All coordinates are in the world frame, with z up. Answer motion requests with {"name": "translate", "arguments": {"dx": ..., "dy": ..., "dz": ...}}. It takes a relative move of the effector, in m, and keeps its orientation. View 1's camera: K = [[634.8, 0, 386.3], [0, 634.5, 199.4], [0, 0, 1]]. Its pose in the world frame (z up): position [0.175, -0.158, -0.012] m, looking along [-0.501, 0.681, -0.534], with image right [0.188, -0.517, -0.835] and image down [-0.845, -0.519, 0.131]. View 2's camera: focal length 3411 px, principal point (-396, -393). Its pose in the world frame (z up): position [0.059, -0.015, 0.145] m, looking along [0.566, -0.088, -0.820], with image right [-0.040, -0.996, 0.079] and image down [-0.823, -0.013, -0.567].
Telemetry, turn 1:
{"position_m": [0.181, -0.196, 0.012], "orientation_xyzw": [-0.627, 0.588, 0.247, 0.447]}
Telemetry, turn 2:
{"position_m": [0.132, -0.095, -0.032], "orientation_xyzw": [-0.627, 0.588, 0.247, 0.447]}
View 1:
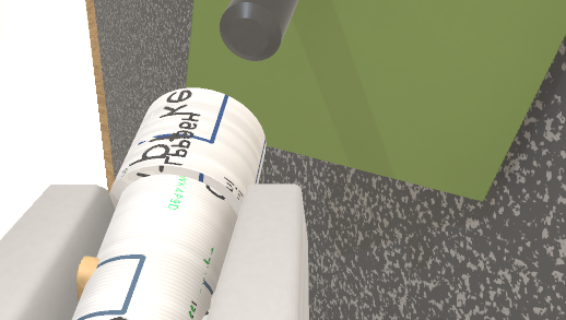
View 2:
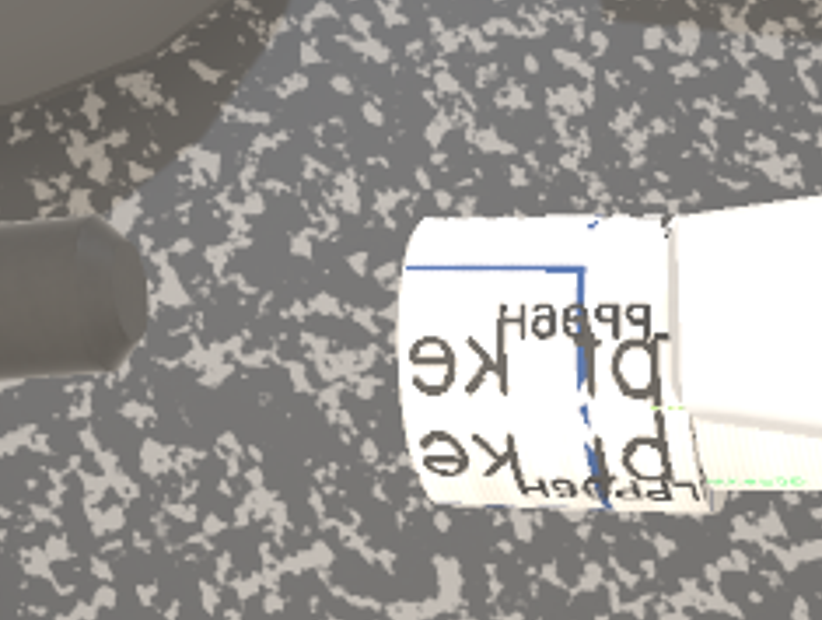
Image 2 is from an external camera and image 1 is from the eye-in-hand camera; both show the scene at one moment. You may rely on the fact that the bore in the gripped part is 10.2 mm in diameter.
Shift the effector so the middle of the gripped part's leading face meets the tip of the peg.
{"name": "translate", "arguments": {"dx": 0.009, "dy": 0.014, "dz": -0.011}}
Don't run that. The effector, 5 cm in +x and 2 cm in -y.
{"name": "translate", "arguments": {"dx": 0.050, "dy": -0.020, "dz": 0.000}}
